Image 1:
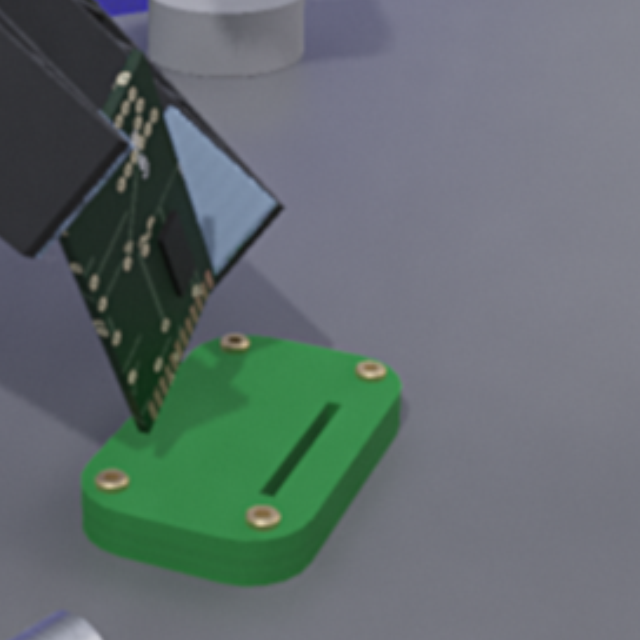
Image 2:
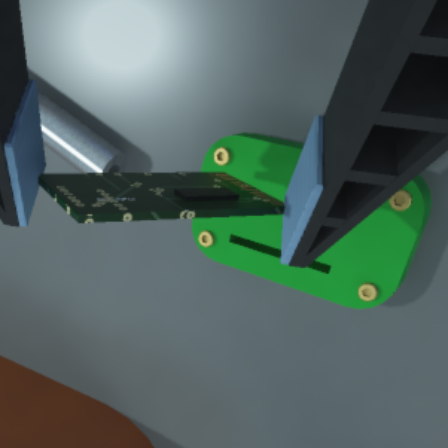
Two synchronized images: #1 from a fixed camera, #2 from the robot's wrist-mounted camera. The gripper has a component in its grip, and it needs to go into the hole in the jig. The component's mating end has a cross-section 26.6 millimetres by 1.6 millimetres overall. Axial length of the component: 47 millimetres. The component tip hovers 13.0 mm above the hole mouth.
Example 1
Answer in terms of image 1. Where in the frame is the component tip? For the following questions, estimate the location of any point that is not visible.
[178, 353]
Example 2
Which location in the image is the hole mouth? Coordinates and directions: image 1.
[302, 447]
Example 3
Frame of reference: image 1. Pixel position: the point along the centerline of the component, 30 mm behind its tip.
[130, 220]
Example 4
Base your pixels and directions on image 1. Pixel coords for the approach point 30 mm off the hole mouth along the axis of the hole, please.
[307, 250]
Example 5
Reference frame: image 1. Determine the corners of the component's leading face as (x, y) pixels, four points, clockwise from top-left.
[206, 276], [217, 278], [149, 435], [138, 432]
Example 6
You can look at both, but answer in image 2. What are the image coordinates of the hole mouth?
[277, 253]
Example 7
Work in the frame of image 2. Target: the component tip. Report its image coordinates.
[255, 191]
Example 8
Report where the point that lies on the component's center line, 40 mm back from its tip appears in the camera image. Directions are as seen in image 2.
[89, 195]
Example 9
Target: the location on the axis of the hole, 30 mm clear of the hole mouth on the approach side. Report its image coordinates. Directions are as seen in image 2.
[221, 286]
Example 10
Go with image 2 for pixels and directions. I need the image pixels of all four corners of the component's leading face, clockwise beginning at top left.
[224, 171], [293, 206], [291, 214], [223, 178]
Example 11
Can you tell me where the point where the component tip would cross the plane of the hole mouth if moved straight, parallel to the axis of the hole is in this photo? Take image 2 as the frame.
[279, 182]
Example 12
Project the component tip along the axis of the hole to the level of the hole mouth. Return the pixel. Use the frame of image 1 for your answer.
[179, 435]
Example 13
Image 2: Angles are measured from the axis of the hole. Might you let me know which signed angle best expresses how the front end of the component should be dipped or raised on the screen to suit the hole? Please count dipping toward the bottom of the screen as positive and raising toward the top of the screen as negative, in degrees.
-19°
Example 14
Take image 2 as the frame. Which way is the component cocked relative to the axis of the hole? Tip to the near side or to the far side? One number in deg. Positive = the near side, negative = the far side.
23
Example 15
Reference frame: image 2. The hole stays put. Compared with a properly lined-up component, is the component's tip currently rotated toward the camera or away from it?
The tip is rotated 23° toward the camera.
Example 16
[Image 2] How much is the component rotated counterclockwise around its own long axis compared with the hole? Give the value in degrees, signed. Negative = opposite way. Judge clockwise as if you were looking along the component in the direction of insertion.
0
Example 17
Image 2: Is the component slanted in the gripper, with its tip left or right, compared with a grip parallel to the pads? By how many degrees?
Right, 59 deg
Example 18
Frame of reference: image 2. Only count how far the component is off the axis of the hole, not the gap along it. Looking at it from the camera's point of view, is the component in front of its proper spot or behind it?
front
